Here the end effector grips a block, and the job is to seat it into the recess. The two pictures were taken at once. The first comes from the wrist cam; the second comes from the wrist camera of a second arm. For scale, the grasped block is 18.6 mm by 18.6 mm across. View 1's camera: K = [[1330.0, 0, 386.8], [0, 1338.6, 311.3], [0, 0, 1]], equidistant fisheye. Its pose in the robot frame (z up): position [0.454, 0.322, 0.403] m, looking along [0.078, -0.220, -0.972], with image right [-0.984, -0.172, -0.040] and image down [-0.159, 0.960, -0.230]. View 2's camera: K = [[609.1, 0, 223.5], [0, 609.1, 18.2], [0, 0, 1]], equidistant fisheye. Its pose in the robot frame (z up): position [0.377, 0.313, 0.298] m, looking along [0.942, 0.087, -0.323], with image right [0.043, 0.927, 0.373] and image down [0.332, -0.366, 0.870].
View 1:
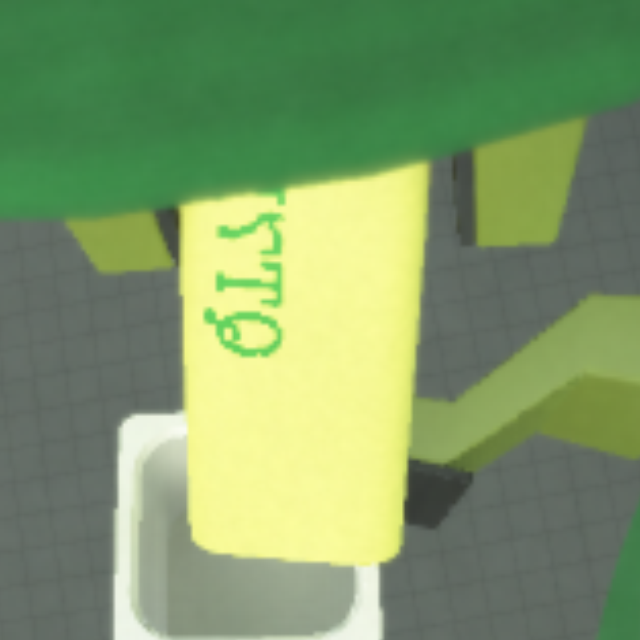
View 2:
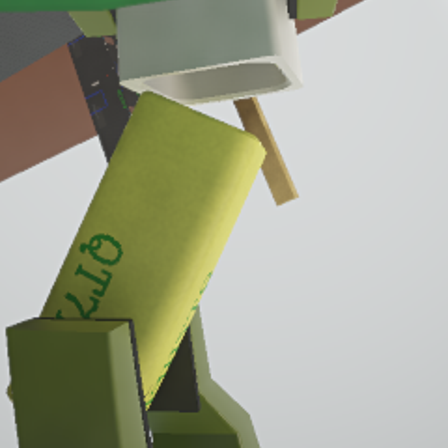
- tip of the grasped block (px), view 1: [302, 497]
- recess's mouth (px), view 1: [245, 530]
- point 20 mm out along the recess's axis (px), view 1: [224, 448]
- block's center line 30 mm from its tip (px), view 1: [309, 201]
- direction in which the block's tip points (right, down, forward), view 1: [-0.05, 0.86, 0.51]
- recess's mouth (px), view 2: [218, 85]
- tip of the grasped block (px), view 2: [208, 121]
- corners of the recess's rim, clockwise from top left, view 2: [133, 82], [268, 60], [291, 87], [179, 105]
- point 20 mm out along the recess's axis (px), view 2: [231, 208]
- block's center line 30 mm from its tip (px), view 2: [127, 298]
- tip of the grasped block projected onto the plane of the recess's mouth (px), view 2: [204, 79]
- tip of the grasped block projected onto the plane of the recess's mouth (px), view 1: [305, 522]

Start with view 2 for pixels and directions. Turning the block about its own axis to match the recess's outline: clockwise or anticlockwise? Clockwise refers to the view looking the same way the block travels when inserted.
anticlockwise

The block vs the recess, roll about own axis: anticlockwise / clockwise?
clockwise

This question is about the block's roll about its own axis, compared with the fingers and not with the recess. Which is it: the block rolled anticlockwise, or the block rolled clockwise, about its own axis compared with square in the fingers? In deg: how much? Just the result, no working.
clockwise, 3°

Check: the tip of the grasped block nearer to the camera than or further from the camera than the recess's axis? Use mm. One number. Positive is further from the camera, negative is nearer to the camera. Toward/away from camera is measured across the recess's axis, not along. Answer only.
-5

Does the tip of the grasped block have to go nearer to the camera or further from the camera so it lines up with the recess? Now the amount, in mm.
further, 5 mm

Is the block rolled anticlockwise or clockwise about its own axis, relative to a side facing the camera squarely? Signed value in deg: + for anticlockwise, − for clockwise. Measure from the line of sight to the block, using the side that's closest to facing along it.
13

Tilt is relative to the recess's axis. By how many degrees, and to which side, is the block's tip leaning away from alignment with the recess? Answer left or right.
30 degrees, right

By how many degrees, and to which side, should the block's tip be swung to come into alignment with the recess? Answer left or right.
30 degrees, left

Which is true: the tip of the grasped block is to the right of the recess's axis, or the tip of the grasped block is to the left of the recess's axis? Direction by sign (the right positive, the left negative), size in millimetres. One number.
-2

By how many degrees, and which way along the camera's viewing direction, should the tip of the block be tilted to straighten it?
4° away from the camera

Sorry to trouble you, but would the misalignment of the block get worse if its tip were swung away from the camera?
No

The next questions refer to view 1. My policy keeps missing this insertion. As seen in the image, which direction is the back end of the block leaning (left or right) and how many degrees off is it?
Right, 9 degrees

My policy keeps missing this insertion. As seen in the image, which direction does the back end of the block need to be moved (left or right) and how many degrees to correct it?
Left, 9 degrees
